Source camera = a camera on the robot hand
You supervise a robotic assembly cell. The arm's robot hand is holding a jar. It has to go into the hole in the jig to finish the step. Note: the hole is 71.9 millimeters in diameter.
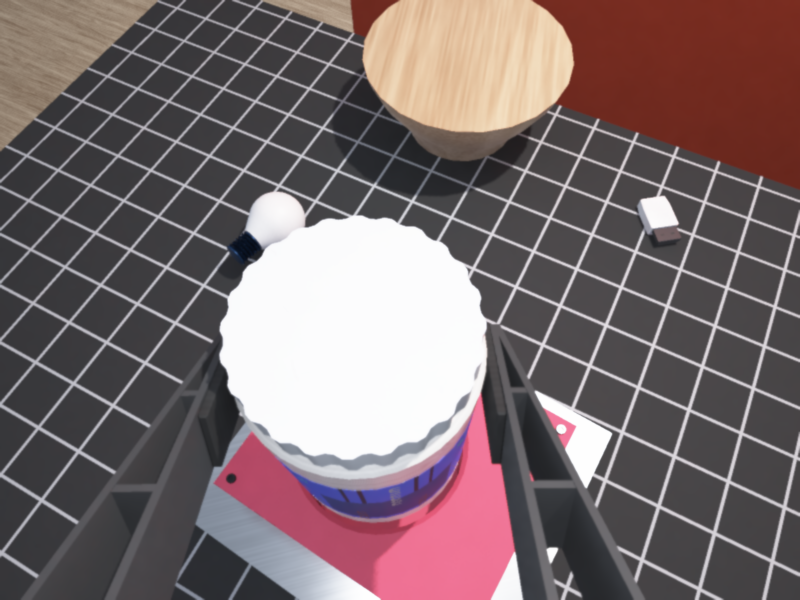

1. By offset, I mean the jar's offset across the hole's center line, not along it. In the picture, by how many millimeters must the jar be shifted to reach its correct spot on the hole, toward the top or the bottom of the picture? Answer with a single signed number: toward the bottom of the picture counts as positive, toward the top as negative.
-3.3 mm
